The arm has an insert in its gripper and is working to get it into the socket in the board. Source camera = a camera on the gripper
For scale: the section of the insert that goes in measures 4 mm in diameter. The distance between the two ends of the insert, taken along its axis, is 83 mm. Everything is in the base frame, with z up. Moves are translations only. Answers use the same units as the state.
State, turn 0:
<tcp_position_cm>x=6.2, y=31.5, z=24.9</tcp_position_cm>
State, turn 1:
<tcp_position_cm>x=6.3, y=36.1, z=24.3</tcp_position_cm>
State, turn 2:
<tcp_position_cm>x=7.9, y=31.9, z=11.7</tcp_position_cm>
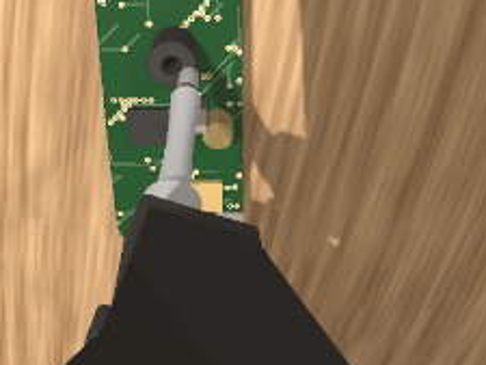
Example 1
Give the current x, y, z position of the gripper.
x=7.9, y=31.9, z=11.7
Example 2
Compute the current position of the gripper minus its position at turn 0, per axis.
x=1.7, y=0.4, z=-13.2
